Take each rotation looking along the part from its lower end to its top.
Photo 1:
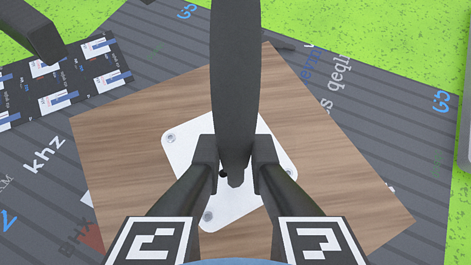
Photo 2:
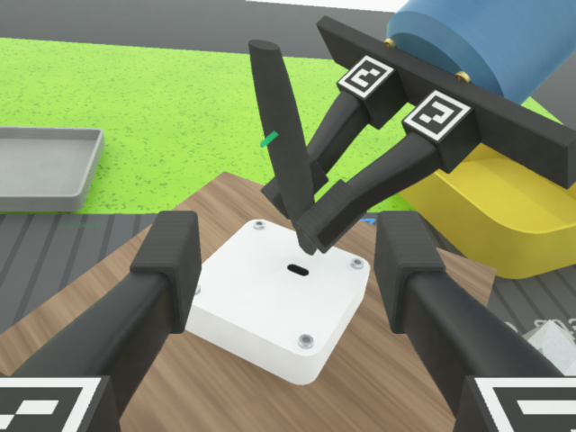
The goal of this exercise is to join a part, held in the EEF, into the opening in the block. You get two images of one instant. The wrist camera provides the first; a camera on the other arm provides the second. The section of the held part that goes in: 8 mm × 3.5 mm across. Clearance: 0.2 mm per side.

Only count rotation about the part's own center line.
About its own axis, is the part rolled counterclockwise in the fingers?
No
